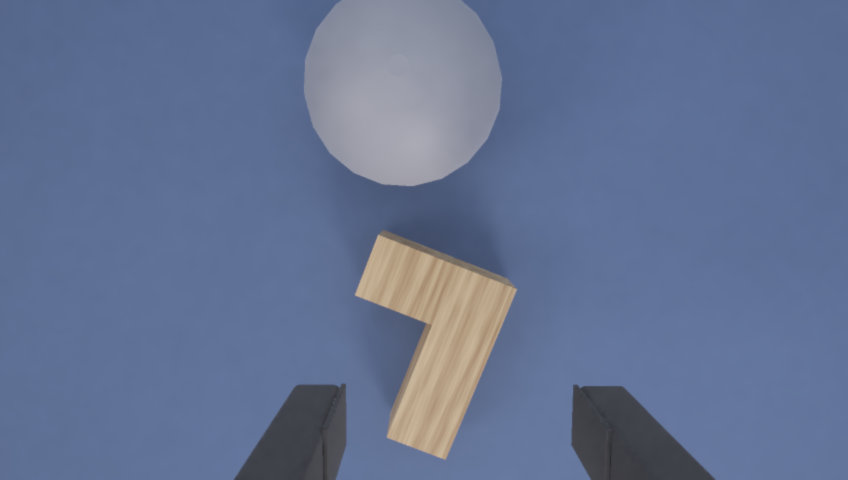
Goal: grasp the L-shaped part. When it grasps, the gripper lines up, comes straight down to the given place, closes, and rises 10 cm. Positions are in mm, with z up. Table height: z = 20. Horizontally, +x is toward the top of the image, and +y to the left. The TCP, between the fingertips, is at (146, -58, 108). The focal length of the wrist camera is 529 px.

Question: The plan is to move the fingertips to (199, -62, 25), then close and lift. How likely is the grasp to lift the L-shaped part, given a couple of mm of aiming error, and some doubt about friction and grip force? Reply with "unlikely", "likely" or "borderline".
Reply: unlikely

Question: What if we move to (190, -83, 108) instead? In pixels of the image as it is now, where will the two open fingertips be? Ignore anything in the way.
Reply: (431, 263) and (663, 264)
